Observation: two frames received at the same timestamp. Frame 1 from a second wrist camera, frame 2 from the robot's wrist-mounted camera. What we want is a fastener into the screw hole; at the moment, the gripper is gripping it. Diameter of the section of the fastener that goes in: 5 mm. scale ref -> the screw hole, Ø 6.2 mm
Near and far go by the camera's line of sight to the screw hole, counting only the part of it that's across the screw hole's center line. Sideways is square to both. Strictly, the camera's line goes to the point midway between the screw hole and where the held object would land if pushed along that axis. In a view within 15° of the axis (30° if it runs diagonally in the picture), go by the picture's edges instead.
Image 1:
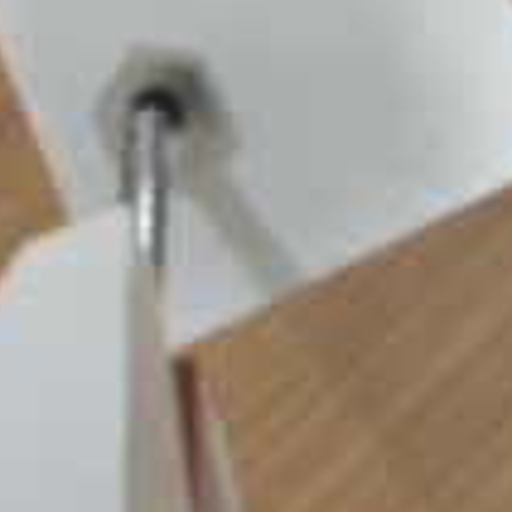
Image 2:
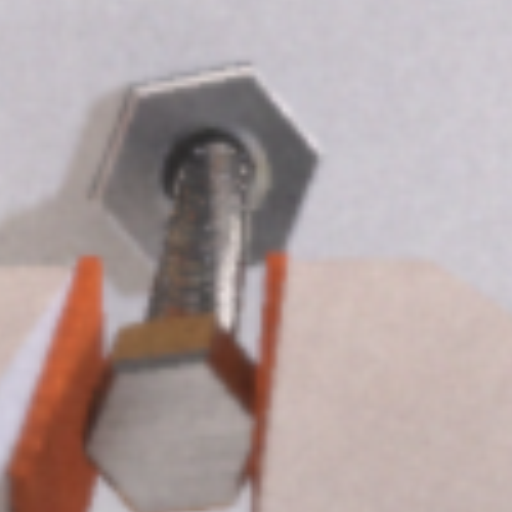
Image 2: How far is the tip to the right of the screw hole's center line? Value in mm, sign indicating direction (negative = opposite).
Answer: 0.0

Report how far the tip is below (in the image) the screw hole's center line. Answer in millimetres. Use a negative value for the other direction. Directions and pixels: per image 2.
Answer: -0.4

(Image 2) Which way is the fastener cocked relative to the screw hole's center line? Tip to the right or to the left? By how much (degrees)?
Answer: 13.8° right

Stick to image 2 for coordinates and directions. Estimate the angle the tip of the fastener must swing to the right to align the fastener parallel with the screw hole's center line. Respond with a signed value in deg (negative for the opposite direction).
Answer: -13.8

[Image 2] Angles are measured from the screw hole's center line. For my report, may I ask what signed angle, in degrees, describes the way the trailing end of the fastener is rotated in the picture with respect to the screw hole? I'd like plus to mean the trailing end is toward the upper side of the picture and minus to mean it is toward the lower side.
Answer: -4.4°

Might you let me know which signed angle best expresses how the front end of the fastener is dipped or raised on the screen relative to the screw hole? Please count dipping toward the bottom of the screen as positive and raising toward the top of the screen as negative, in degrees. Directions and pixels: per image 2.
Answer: -4.4°
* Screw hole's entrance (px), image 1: (155, 119)
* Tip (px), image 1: (148, 129)
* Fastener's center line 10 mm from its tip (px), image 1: (143, 195)
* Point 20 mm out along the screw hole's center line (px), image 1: (113, 214)
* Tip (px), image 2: (216, 180)
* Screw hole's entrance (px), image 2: (210, 178)
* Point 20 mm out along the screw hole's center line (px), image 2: (277, 265)
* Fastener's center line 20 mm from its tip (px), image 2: (196, 301)
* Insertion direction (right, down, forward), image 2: [-0.23, -0.12, 0.97]
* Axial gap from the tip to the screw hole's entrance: 2.2 mm
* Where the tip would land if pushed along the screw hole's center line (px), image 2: (210, 172)
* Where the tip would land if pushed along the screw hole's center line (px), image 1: (152, 120)

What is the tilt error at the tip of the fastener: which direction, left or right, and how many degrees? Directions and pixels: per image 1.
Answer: Left, 12.6°

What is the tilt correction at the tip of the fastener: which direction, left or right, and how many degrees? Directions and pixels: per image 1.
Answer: Right, 12.6°
